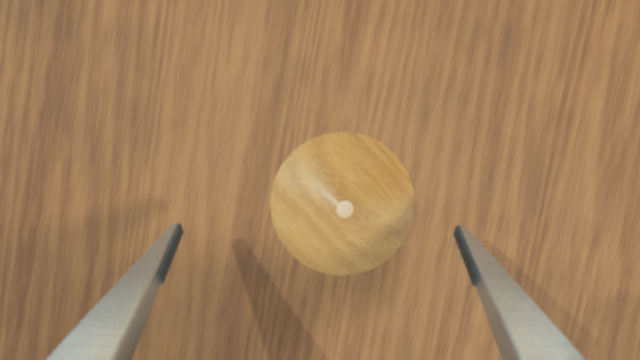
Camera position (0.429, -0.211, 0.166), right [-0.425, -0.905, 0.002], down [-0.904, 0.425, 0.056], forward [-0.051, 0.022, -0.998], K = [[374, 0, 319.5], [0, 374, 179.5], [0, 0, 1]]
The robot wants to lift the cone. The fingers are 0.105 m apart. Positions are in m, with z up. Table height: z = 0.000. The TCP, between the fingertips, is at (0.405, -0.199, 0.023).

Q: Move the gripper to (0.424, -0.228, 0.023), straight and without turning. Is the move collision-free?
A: Yes.

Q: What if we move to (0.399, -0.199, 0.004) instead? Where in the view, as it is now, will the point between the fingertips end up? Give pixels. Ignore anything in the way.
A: (324, 232)
